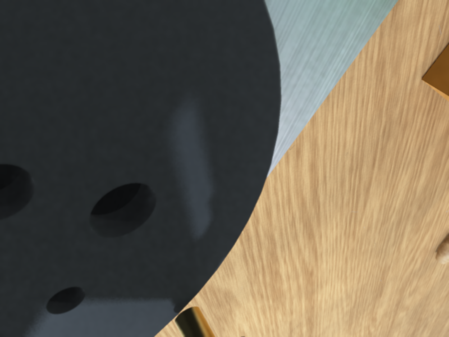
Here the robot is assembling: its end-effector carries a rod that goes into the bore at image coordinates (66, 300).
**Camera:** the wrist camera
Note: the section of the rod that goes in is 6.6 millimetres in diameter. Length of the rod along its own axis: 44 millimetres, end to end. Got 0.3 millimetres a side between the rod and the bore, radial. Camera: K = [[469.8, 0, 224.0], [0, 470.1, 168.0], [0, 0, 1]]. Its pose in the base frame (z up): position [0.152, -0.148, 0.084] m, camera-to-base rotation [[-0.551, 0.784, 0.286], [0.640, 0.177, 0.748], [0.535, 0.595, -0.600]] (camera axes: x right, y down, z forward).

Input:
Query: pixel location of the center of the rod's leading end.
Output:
[187, 315]
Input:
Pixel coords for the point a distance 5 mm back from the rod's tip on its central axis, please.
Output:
[196, 333]
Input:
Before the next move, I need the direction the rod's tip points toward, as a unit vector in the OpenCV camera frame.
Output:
[-0.49, -0.65, 0.58]
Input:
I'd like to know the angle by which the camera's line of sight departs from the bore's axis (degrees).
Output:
56°
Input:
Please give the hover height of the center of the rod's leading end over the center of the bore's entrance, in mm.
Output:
2 mm
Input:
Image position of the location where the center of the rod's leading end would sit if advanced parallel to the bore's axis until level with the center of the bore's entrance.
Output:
[182, 308]
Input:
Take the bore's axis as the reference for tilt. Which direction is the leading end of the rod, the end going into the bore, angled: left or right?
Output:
right
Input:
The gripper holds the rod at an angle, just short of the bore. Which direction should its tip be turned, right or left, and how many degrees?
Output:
Left, 3 degrees
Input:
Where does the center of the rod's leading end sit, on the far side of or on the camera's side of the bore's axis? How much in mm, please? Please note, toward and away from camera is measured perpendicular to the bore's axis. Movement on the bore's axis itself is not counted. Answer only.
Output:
Far side, 28 mm
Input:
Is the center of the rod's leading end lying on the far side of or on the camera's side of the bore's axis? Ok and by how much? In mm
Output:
Far side, 28 mm
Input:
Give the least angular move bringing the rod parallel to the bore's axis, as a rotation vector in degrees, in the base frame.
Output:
[0, -4, 0]
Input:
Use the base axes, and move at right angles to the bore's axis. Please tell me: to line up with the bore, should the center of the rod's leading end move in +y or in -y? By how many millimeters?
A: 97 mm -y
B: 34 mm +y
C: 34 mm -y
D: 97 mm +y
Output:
C
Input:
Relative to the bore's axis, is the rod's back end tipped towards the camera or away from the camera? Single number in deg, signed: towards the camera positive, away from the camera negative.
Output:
-2
